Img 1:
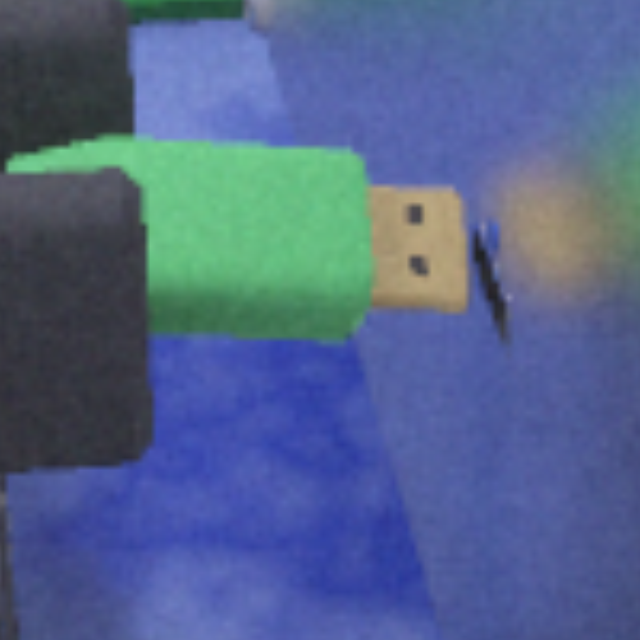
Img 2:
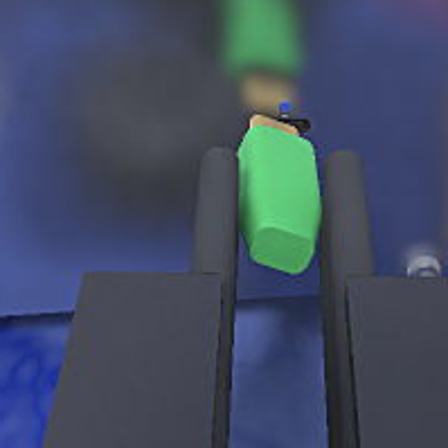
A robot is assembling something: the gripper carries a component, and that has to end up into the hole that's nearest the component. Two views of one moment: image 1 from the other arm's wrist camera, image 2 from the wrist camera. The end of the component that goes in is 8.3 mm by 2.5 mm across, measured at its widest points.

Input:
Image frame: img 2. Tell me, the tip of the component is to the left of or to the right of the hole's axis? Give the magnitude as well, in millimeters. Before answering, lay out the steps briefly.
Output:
Tip at [274, 126], hole at [284, 126]
Gap along the axis ≈ 1.5 mm
Pushed straight in, it lands at [273, 119]
Its miss has a component of 9.8 px left
Scale that way ≈ 5.99 px/mm
Offset = 9.8 / 5.99 = 1.6 mm
=> 1.6 mm left
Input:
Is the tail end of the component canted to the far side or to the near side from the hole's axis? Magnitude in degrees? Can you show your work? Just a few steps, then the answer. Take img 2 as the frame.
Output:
If it were straight, the component would be seen about 43° from end-on
It's seen about 32° from end-on
Its tail end leans 43 - 32 = 11° to the near side, so its tip points to the far side
=> 11° to the near side
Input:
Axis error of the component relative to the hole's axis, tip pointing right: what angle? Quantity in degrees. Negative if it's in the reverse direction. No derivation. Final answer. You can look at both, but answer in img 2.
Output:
2
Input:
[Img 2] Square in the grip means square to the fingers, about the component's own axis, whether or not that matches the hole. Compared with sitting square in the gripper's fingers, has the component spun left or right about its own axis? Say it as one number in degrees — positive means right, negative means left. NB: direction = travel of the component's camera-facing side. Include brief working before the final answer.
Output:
Across its tip, its midline runs from [251, 118] to [296, 134]
Square in the fingers, that would run from [249, 126] to [298, 126]
So it's rolled about 21° right
=> 21
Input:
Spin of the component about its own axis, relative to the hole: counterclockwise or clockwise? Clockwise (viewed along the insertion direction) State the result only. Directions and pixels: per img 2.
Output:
Clockwise
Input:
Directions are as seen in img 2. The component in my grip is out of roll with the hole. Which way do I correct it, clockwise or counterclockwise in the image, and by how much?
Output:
Counterclockwise, by 22°.
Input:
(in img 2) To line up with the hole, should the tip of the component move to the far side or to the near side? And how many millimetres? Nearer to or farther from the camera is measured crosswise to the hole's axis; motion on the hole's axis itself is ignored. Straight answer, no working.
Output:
1.9 mm to the far side
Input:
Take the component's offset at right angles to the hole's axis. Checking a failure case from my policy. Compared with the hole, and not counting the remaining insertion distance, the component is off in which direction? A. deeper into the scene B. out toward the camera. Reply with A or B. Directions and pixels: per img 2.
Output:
B
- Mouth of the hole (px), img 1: [491, 287]
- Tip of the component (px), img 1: [462, 251]
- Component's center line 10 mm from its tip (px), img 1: [308, 243]
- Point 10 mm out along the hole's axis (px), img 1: [336, 307]
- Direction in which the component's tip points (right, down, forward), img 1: [0.97, 0.06, 0.23]
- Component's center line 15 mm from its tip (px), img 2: [277, 183]
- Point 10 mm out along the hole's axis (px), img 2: [290, 172]
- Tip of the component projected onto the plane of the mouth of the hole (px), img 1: [485, 248]
